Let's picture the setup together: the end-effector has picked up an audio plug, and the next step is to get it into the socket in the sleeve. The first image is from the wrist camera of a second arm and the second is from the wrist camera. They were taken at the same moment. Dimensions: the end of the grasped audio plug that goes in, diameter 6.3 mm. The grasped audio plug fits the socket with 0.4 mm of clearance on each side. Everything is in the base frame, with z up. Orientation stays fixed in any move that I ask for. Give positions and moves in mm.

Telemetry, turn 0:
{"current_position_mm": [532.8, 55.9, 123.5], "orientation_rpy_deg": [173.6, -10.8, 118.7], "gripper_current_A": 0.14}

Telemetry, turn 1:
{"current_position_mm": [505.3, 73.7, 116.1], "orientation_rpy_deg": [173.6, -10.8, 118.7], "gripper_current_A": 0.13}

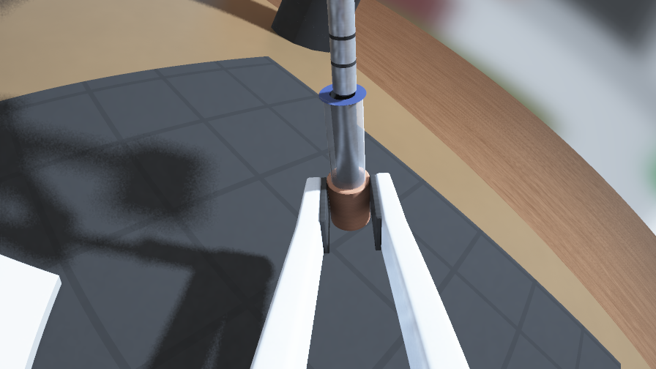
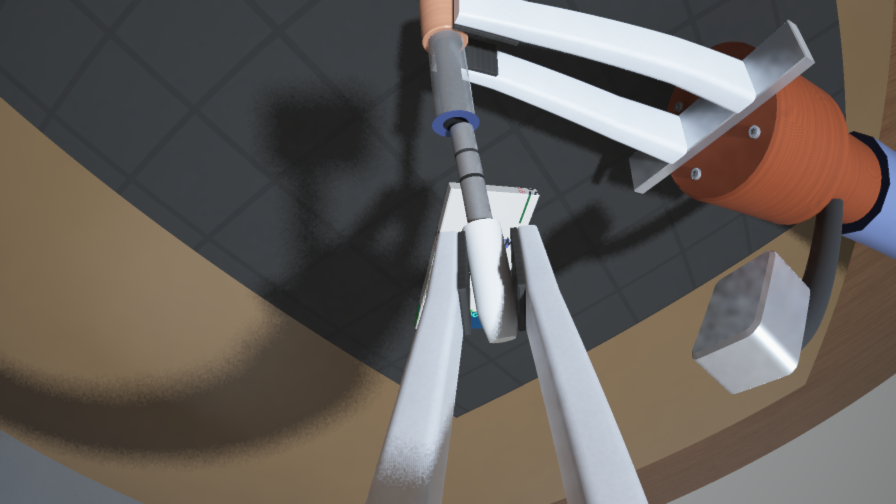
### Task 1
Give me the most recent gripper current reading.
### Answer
0.13 A
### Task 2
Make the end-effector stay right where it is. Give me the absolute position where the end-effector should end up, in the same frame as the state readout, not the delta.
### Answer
[505.3, 73.7, 116.1]
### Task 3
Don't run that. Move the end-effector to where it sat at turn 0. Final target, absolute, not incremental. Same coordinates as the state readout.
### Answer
[532.8, 55.9, 123.5]
